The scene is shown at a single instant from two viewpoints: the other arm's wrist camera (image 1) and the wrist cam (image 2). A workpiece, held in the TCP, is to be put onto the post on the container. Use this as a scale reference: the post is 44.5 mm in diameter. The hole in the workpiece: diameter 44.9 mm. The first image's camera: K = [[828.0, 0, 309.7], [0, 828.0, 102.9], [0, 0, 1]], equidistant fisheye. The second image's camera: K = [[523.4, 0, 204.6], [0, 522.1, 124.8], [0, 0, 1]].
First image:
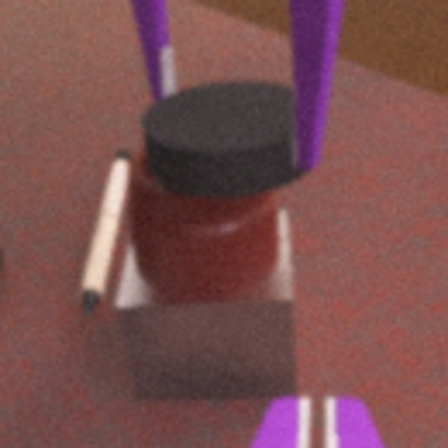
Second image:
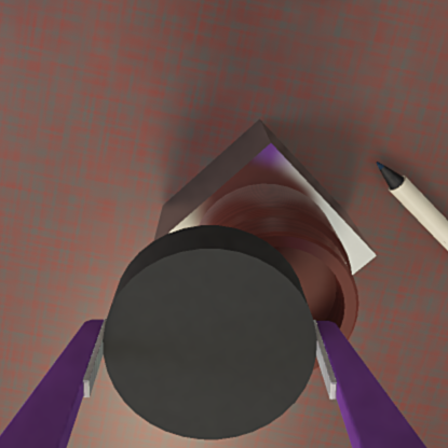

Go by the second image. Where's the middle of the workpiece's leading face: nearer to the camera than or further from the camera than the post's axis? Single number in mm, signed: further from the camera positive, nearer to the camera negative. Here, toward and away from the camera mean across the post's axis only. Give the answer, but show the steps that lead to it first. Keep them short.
The second image: leading end at [209, 314], post at [277, 309]
The first image: leading end at [232, 156], post at [198, 158]
Let g be the gap along the axis, d the offset away from the second image's camera, and s the offset to the right in the second image
s ≈ -17.9 mm
In the second image it looks -1.9 mm out along the axis: 0.53 g + 0.84 d + 0.09 s = -1.9
In the first image it looks -0.2 mm out along the axis: 0.9 g + 0.33 d + 0.29 s = -0.2
Solving: g = 7.4 mm, d = -5.0 mm
=> -5.0
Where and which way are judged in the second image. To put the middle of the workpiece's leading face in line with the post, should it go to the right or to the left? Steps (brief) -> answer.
Leading end at [209, 314], post at [277, 309]
Gap along the axis ≈ 7.4 mm
Pushed straight on, it lands at [209, 299]
Its miss has a component of 66.3 px to the left
Scale that way ≈ 3.7 px/mm
Offset = 66.3 / 3.7 = 17.9 mm
=> Right
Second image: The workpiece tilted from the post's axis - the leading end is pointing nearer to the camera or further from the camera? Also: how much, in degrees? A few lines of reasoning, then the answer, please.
If it were straight, the workpiece would be seen about 32° from end-on
It's seen about 32° from end-on
Its back end leans 32 - 32 = 0°
=> 0 deg
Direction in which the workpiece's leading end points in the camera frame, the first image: [0.04, 0.92, 0.39]
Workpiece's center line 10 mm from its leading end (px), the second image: [209, 338]
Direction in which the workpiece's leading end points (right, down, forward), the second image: [0.00, -0.20, 0.98]
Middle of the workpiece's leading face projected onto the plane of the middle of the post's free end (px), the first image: [234, 179]
